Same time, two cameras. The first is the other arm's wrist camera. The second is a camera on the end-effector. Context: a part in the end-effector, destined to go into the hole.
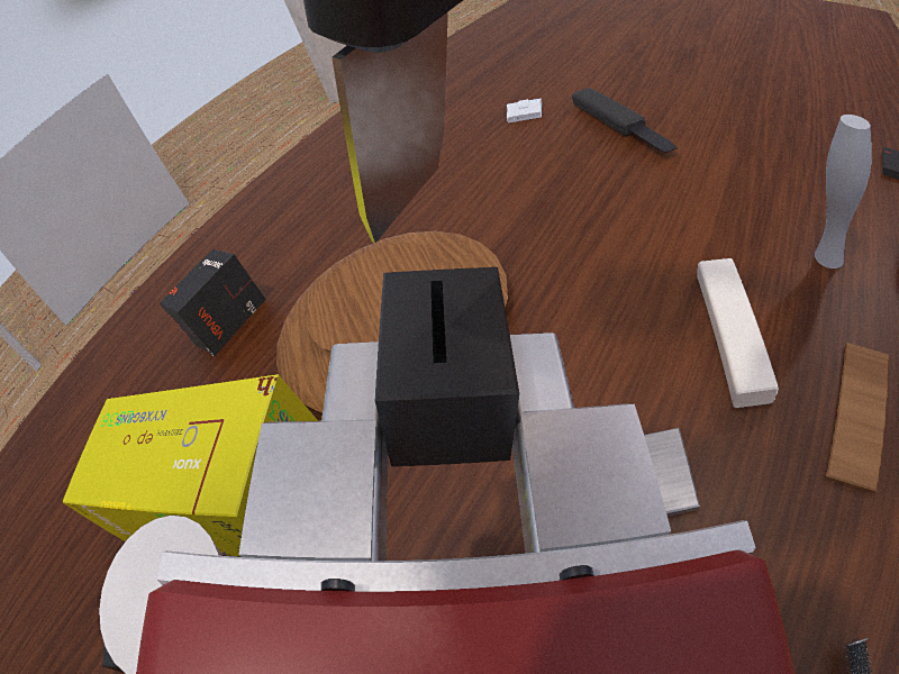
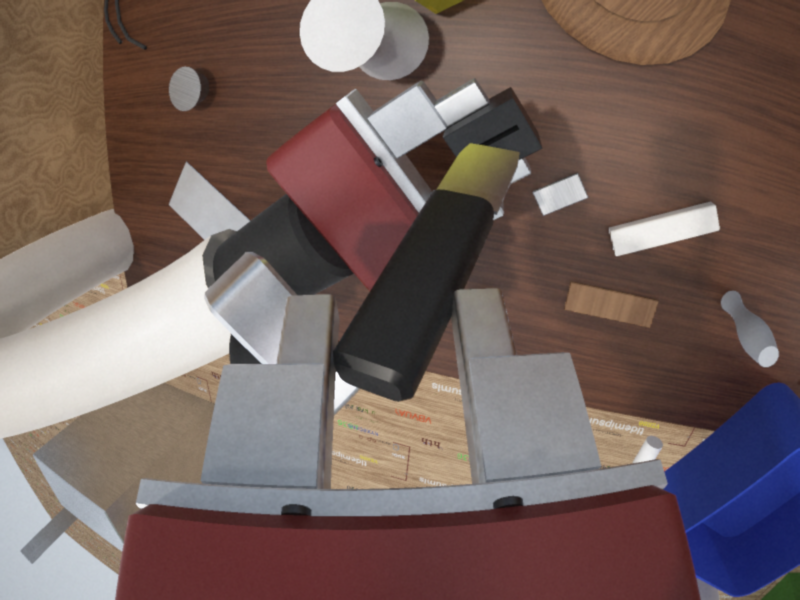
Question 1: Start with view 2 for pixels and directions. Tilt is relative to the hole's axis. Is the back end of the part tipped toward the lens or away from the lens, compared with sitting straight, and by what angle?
Away from the lens, 12°

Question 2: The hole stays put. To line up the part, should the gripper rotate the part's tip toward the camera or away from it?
Rotate the tip 12° away from the camera.

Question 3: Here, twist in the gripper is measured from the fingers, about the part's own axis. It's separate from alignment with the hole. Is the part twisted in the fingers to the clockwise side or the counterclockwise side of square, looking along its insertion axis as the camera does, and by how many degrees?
the counterclockwise side, 6 degrees

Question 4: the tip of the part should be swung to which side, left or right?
left

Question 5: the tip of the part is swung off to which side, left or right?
right

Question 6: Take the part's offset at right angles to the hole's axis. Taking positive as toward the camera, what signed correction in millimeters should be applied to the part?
-4.6 mm

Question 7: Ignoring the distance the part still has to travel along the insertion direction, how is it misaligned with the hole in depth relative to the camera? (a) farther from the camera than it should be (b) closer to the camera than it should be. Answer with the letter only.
b

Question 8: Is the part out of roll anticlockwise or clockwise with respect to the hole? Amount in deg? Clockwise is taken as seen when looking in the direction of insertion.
Clockwise, 33 degrees

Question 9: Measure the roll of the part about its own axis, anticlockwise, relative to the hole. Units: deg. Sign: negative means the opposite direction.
-33
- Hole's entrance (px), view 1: (438, 318)
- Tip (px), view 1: (406, 203)
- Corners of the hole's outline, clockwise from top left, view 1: (430, 281), (442, 280), (446, 362), (433, 363)
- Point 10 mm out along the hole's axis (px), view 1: (435, 278)
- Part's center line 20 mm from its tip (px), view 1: (400, 109)
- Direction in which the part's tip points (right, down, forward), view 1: [-0.03, 0.41, 0.91]
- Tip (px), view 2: (494, 148)
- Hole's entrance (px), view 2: (494, 139)
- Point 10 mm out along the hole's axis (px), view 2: (494, 147)
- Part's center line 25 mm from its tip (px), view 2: (473, 187)
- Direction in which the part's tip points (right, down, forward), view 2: [0.41, -0.73, 0.55]
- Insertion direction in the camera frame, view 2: [0.19, -0.62, 0.76]
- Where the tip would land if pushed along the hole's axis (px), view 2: (494, 128)
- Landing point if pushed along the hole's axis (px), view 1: (416, 311)

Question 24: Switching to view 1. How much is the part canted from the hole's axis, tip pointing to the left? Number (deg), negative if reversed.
2

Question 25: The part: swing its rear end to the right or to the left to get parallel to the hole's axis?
Left

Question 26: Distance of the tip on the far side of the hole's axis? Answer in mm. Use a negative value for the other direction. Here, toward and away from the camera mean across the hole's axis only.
2.5

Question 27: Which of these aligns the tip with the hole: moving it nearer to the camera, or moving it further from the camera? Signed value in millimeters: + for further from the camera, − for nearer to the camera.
-2.5
